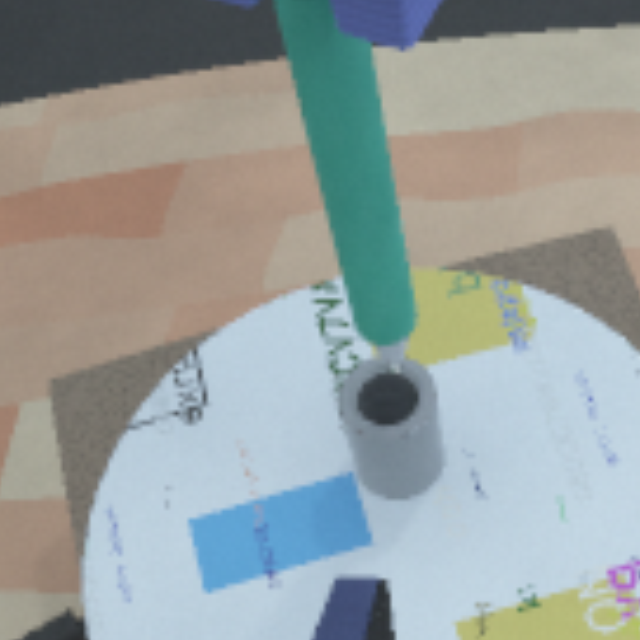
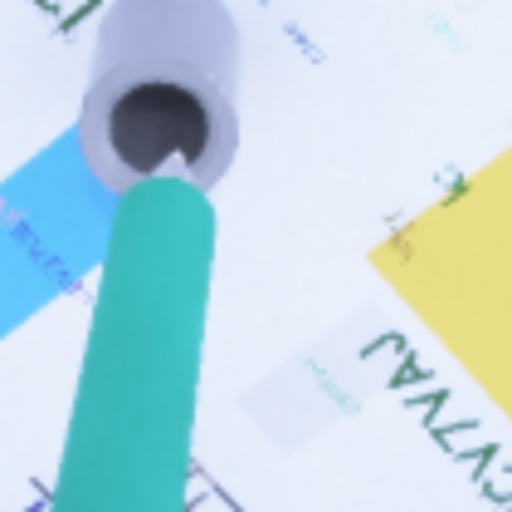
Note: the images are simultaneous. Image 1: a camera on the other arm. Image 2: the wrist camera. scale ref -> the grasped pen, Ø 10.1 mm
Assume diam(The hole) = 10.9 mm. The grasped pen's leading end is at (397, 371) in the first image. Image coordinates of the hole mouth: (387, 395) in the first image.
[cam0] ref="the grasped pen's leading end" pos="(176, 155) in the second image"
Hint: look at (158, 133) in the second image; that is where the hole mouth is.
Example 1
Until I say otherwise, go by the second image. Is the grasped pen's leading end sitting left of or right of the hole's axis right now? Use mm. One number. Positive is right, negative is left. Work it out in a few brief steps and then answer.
Leading end at (176, 155), hole at (158, 133)
Gap along the axis ≈ 8.4 mm
Pushed straight in, it lands at (179, 124)
Its miss has a component of 20.3 px right
Scale that way ≈ 9.31 px/mm
Offset = 20.3 / 9.31 = 2.2 mm
Final answer: 2.2
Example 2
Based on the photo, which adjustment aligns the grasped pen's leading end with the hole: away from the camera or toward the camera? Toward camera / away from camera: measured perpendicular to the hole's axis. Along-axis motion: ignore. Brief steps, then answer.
The second image: leading end at (176, 155), hole at (158, 133)
The first image: leading end at (397, 371), hole at (387, 395)
Let g be the gap along the axis, d the offset away from the second image's camera, and s the offset to the right in the second image
s ≈ 2.2 mm
In the second image it looks 2.0 mm out along the axis: 0.39 g + 0.92 d - 0.01 s = 2.0
In the first image it looks 3.7 mm out along the axis: 0.49 g - 0.65 d - 0.58 s = 3.7
Solving: g = 8.4 mm, d = -1.3 mm
Final answer: away
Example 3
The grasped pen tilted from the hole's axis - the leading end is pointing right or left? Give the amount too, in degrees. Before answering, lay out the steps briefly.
Leading end at (176, 155)
50 mm back along its center line: (136, 395)
If it were straight, that would be at (152, 394)
The difference has a component of 15.6 px left
At about 11.98 px/mm, that's 15.6 / 11.98 = 1.3 mm
Its back end leans asin(1.3 / 50) = 1° that way, so its leading end points right
Final answer: 1 degree right
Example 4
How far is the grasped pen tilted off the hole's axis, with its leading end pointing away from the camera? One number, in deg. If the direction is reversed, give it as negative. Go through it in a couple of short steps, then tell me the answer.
Leading end at (176, 155)
50 mm back along its center line: (136, 395)
If it were straight, that would be at (152, 394)
The difference has a component of 2.8 px away from the camera
At about 10.61 px/mm, that's 2.8 / 10.61 = 0.3 mm
Its back end leans asin(0.3 / 50) = 0° that way
Final answer: 0
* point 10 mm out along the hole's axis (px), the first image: (381, 367)
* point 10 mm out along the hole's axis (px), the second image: (153, 171)
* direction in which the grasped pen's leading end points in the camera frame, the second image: [0.05, -0.39, 0.92]
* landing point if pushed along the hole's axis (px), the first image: (401, 395)
